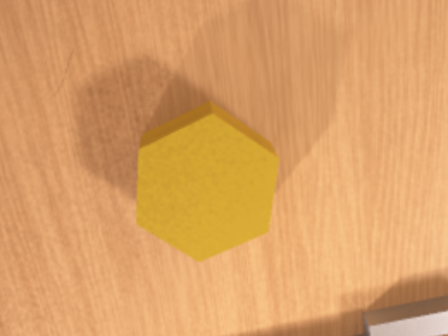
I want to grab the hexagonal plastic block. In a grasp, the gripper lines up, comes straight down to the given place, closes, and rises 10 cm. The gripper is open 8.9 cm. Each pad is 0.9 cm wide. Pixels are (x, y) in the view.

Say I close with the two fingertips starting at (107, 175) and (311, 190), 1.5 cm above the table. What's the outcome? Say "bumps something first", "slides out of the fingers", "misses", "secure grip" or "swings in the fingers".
secure grip
